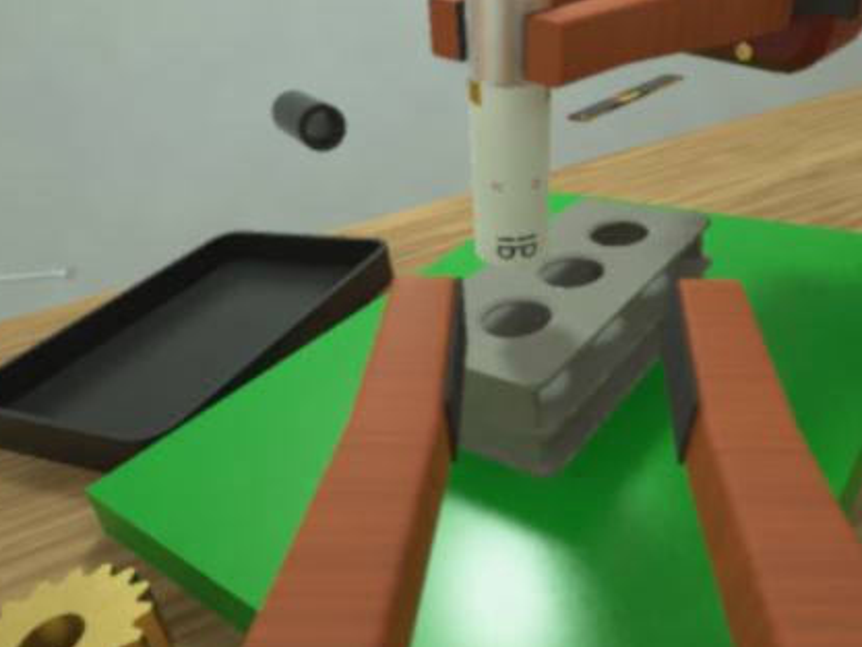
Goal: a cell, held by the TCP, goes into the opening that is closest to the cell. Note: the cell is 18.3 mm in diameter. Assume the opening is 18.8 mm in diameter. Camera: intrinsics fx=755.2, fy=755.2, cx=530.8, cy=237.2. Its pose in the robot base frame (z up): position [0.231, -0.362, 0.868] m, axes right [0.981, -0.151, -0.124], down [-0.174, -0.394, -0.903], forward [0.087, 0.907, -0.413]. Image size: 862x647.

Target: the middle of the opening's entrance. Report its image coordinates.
(516, 315)

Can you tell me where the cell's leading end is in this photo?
(512, 249)

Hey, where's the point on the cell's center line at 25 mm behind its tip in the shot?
(510, 158)

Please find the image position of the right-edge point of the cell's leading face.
(548, 247)

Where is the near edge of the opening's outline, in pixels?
(518, 334)

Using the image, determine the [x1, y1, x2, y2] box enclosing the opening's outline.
[480, 297, 551, 335]

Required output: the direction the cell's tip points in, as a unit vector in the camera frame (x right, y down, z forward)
[0.00, 0.86, 0.50]

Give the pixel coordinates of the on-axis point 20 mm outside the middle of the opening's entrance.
(505, 246)

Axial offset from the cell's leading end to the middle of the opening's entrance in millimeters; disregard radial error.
19.0 mm

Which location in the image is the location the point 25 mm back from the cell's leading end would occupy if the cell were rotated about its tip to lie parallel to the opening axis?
(497, 155)

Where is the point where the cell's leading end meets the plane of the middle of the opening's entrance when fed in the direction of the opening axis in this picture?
(521, 314)

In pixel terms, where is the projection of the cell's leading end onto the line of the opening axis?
(506, 250)

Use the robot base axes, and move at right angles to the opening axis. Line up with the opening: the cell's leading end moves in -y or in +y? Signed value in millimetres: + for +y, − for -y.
0.1

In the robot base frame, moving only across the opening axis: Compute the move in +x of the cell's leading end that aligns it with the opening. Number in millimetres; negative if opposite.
-1.5

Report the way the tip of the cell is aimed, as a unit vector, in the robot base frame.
[-0.11, 0.12, -0.99]

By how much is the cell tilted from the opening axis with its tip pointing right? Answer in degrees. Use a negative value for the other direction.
-6.6

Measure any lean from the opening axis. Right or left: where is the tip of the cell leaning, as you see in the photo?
left

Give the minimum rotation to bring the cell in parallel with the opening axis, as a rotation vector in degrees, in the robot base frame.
[-7, -6, 0]

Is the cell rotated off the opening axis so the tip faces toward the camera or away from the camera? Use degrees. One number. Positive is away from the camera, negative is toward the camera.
6.3

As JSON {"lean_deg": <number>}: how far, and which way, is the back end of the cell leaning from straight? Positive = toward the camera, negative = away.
{"lean_deg": 6.3}
